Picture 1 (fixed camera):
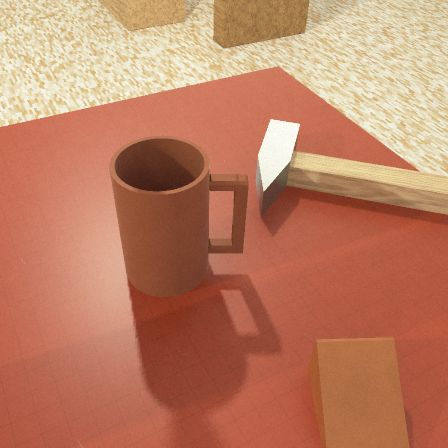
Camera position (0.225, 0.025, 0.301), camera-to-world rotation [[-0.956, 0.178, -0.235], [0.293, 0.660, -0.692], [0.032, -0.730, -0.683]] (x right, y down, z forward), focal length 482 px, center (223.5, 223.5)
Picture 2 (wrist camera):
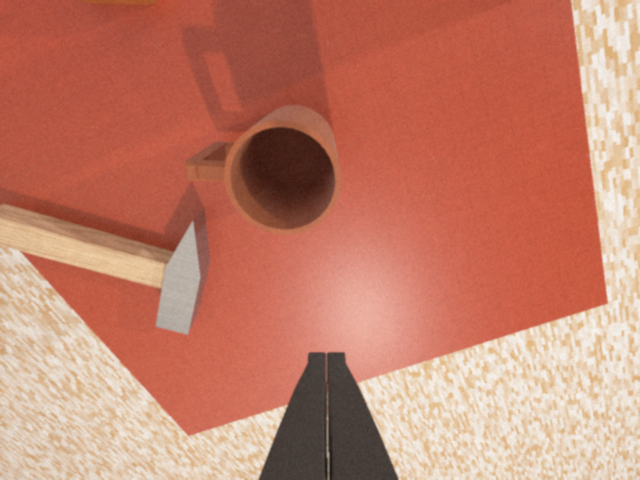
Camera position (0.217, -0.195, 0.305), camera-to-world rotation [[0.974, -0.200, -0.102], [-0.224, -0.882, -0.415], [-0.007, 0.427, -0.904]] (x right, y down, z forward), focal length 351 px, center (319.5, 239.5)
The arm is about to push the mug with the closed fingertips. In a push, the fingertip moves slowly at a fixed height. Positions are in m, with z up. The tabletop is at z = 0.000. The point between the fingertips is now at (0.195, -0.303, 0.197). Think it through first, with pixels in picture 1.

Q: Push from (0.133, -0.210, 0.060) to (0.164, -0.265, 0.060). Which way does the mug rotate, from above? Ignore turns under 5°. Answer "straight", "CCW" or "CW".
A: Center of mass: (172, 224)
Path: (239, 230) to (180, 190)
Looking along the push, its line passes 0.021 m right of the center of mass.
Pushing on the right turns it counterclockwise.
Answer: CCW
